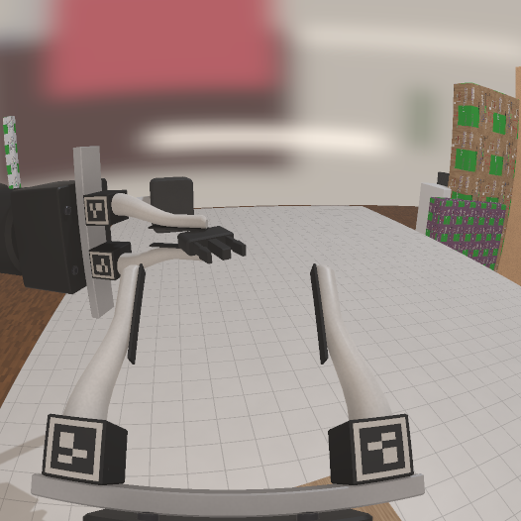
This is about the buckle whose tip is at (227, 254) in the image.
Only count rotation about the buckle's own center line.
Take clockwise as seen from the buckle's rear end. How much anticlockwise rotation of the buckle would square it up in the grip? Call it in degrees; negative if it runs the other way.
+4
